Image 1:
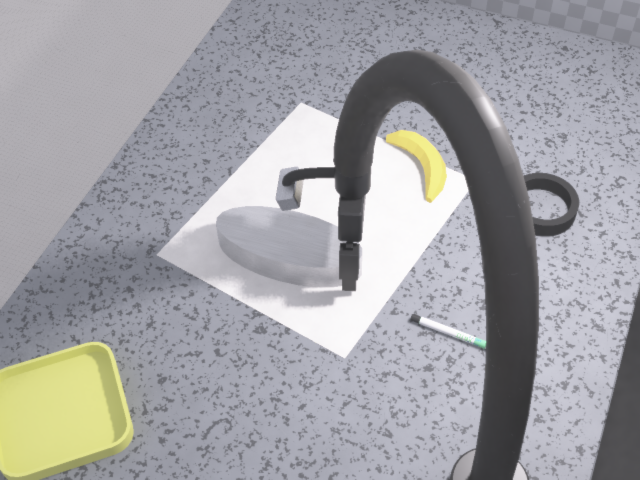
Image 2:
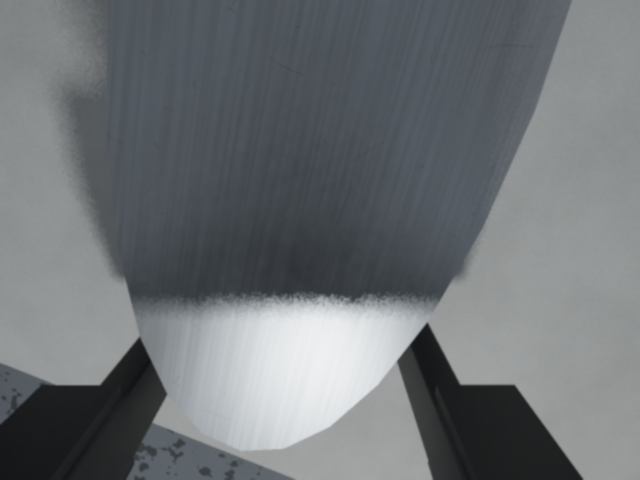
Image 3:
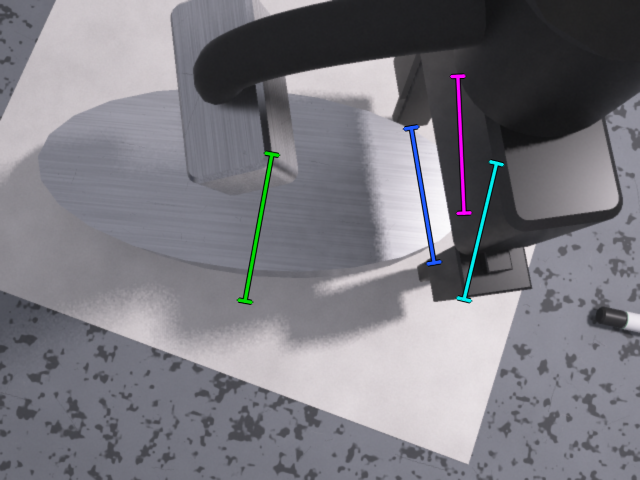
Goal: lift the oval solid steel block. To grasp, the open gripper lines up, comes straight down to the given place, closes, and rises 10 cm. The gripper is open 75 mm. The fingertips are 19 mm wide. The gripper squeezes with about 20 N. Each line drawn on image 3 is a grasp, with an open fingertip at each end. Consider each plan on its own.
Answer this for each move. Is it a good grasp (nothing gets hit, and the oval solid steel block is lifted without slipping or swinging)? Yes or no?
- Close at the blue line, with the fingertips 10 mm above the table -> No
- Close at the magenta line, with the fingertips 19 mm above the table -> No
